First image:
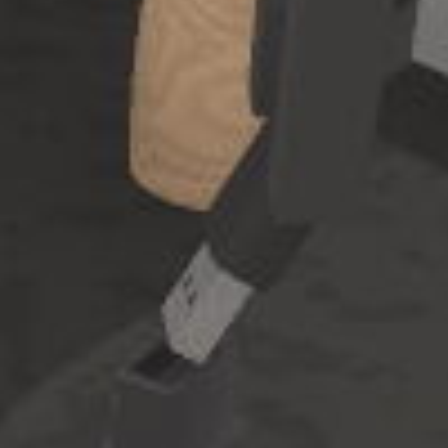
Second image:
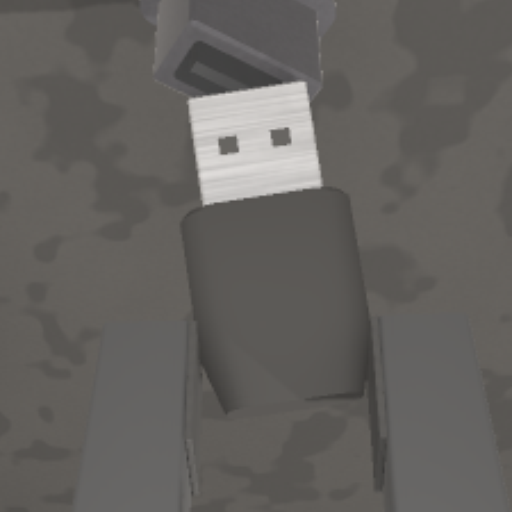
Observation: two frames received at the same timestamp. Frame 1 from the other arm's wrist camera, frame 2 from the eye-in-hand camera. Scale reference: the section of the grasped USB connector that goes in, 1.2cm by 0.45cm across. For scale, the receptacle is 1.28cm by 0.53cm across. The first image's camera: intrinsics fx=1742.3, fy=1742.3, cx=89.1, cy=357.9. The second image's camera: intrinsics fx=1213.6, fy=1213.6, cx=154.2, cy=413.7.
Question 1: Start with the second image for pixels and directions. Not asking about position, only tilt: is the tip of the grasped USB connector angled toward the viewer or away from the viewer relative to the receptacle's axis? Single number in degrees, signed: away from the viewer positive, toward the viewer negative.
-28
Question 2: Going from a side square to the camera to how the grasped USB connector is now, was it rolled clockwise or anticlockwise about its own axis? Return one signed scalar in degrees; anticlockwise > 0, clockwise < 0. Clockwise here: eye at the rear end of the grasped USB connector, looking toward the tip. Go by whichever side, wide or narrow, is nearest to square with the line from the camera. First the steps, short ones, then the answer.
Across its tip, its midline runs from (188, 106) to (304, 88)
Square to the camera, that would run from (188, 108) to (304, 86)
So it's rolled about 4° clockwise
Final answer: -4
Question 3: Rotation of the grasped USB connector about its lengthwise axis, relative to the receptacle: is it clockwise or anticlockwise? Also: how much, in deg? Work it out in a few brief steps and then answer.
Across its tip, its midline runs from (188, 106) to (304, 88)
Matched to the receptacle, that would run from (196, 91) to (293, 103)
So it's rolled about 34° anticlockwise
Final answer: anticlockwise, 34°
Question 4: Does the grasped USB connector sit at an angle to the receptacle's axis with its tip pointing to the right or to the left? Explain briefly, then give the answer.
Tip at (246, 97)
30 mm back along its center line: (290, 381)
If it were straight, that would be at (247, 313)
The difference has a component of 45.9 px to the right
At about 10.8 px/mm, that's 45.9 / 10.8 = 4.2 mm
Its rear end leans asin(4.2 / 30) = 8° that way, so its tip points to the left
Final answer: left
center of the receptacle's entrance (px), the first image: (177, 353)
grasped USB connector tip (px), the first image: (180, 336)
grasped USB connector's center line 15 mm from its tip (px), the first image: (247, 235)
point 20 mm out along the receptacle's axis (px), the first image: (187, 205)
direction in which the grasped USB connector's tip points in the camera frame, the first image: [-0.50, 0.79, 0.35]
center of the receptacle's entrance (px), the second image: (237, 84)
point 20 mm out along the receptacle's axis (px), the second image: (237, 217)
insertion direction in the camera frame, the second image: [0.04, -0.79, 0.61]
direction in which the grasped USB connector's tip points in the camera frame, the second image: [-0.13, -0.98, 0.17]
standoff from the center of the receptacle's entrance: 1.8 mm
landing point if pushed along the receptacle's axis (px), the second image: (246, 86)
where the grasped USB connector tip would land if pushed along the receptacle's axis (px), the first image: (179, 349)
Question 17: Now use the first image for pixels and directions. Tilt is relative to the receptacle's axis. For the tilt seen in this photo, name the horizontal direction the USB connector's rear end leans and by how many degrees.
Right, 28°
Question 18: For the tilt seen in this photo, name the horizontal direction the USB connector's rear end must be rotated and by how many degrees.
Left, 28°
